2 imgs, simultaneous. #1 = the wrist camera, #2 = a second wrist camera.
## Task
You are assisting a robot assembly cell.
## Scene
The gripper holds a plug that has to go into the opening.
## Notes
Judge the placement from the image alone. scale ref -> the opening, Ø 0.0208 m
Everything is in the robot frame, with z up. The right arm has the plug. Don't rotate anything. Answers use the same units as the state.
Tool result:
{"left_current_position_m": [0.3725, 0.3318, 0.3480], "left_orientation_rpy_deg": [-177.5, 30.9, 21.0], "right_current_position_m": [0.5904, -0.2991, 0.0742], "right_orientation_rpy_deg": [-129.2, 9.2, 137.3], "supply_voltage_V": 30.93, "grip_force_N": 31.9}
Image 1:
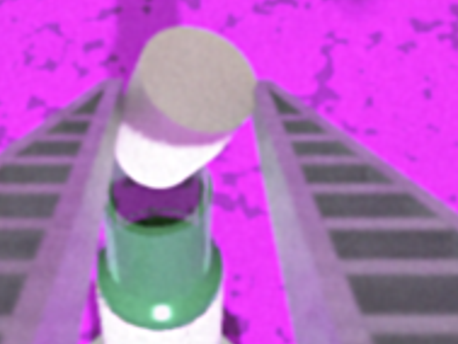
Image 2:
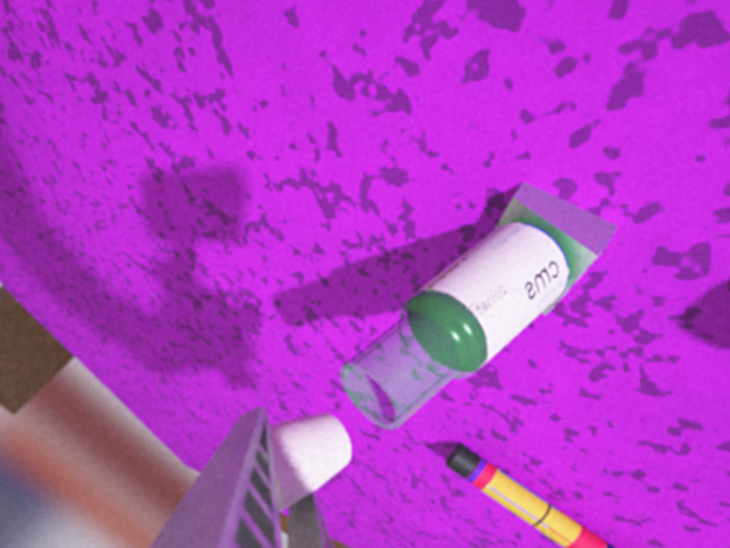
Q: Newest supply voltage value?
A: 30.93 V
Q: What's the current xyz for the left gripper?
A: [0.3725, 0.3318, 0.3480]
